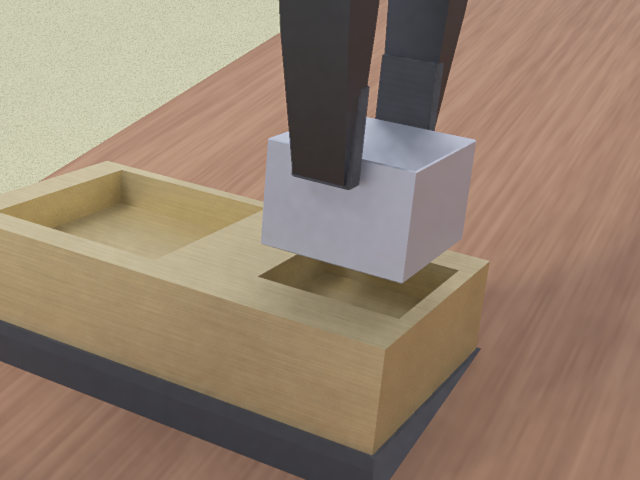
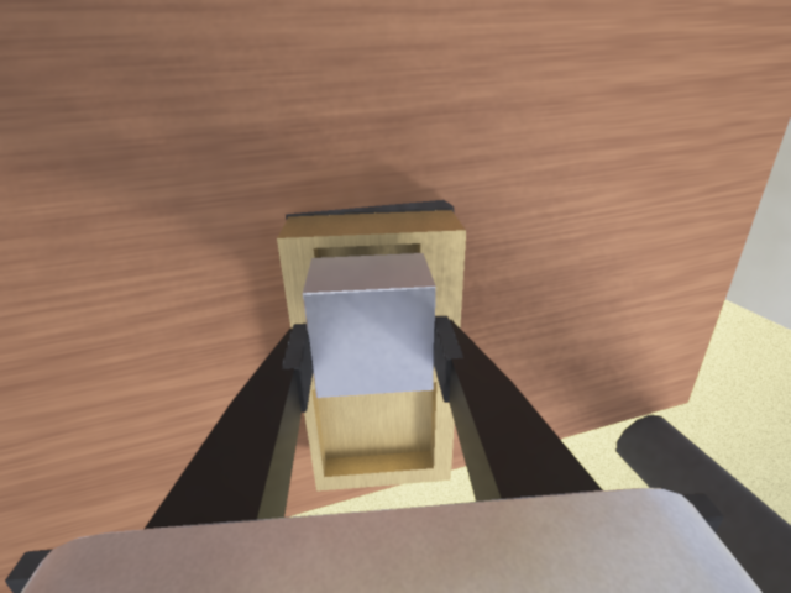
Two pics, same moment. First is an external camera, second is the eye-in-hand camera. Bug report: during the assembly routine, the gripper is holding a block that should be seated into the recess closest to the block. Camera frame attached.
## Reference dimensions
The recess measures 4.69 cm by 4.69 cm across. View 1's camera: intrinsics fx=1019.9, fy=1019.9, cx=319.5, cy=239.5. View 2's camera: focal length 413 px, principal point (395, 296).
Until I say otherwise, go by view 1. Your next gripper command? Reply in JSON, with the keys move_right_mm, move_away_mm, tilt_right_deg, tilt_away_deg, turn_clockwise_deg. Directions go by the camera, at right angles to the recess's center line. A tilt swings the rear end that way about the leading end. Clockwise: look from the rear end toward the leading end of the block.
{"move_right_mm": 0.1, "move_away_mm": -0.1, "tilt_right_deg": 0, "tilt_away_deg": 0, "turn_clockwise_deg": 0}

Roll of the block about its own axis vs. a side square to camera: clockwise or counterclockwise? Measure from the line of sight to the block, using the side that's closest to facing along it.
clockwise
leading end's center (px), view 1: (364, 242)
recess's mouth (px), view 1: (361, 273)
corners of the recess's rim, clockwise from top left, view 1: (257, 276), (330, 235), (459, 270), (399, 319)
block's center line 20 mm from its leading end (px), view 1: (371, 179)
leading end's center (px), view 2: (370, 304)
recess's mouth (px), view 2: (369, 293)
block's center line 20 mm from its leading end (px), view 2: (371, 328)
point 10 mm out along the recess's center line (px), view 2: (370, 303)
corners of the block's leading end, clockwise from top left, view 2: (311, 258), (423, 252), (422, 344), (322, 350)
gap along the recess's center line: 10.4 mm
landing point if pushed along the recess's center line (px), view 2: (369, 293)
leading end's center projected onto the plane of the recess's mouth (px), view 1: (360, 273)
